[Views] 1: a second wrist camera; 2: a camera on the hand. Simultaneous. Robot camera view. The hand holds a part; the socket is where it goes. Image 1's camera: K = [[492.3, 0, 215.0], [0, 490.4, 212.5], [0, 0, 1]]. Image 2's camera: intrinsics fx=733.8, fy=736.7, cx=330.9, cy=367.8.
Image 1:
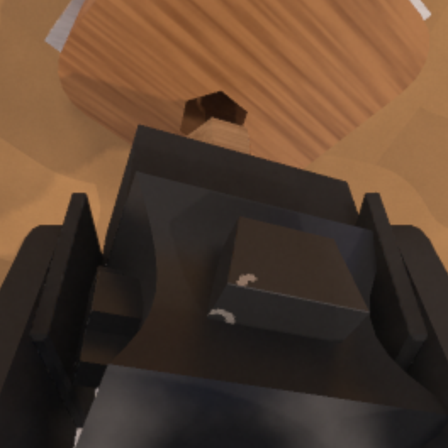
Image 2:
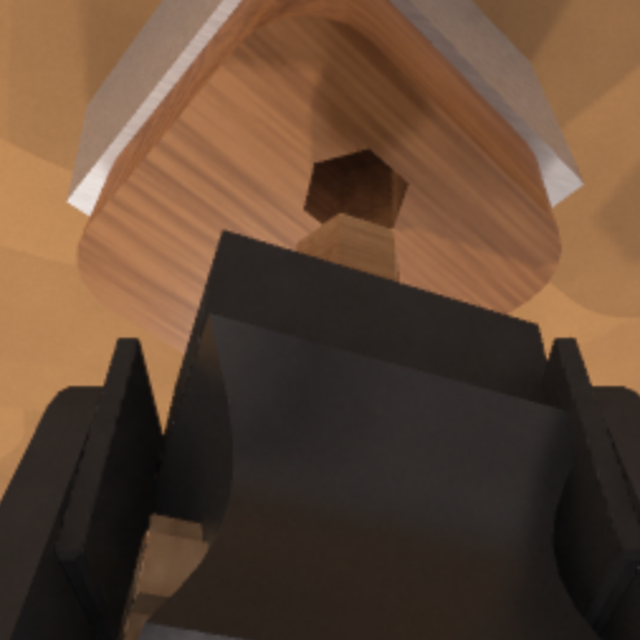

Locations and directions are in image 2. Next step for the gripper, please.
Turn the part 23° clockwise, as seen from its tail end. Move the part 1 mm right and 1 mm toward the camera. Then slide it straight in.
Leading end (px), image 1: (218, 146)
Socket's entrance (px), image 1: (213, 121)
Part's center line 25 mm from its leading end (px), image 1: (223, 245)
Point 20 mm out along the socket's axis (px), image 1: (216, 184)
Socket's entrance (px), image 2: (355, 196)
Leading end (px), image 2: (348, 256)
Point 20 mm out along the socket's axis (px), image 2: (354, 298)
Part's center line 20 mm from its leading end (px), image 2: (346, 376)
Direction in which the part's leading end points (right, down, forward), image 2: [0.03, -0.73, 0.68]
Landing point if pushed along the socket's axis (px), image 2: (349, 205)
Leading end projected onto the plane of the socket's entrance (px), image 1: (216, 115)
